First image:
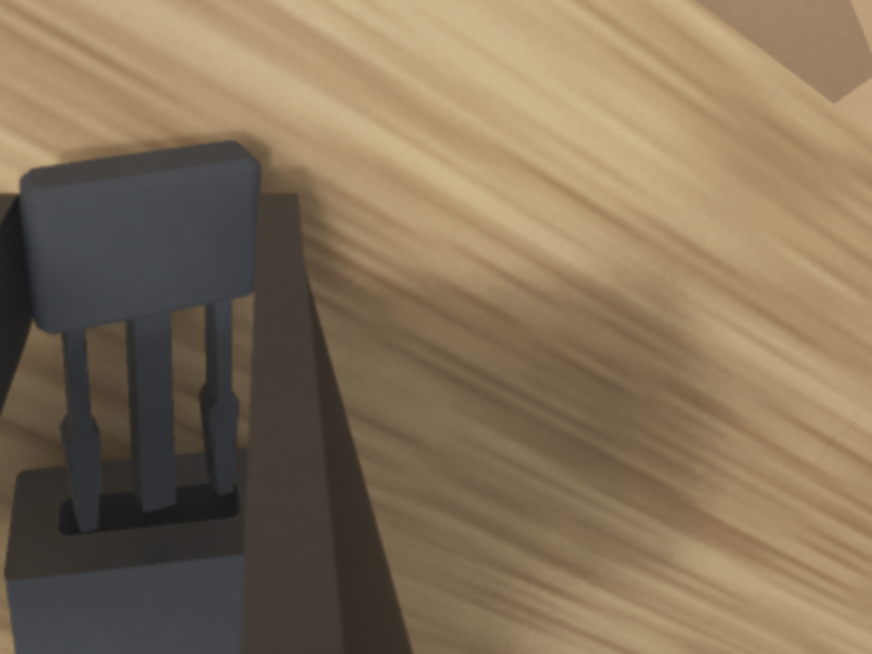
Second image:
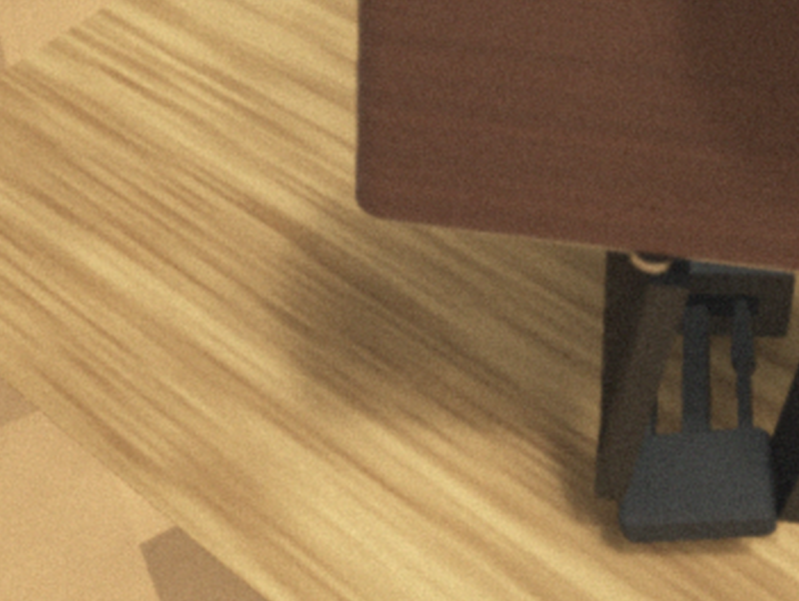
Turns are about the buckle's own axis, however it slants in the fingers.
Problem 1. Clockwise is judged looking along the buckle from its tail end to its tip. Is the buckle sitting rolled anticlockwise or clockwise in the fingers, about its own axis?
Anticlockwise

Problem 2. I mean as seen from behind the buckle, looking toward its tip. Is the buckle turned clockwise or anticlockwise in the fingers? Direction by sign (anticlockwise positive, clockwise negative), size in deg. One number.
22

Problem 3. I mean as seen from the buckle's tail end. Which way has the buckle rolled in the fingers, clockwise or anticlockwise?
Anticlockwise

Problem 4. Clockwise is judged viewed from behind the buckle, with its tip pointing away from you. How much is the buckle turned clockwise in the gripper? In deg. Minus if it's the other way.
-22
